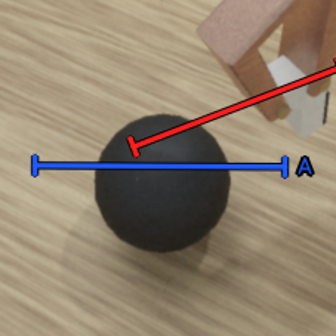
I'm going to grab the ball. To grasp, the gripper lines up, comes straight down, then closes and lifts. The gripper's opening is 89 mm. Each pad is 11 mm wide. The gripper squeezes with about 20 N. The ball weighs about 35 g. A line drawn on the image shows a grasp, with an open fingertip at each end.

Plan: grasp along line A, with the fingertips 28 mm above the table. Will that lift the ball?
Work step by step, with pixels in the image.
Open fingertips: (34, 165) and (284, 167)
Way in: clear.
The fingers overlap it by 20 mm from their tips.
Width at the pads: 46 mm
Once gripped, the pads press on it about 10° from head-on.
Weight: about 35 g
Center of mass: (162, 182), 4 mm horizontally from the middle of where it's gripped
The pads can hold that.
Answer: Yes.
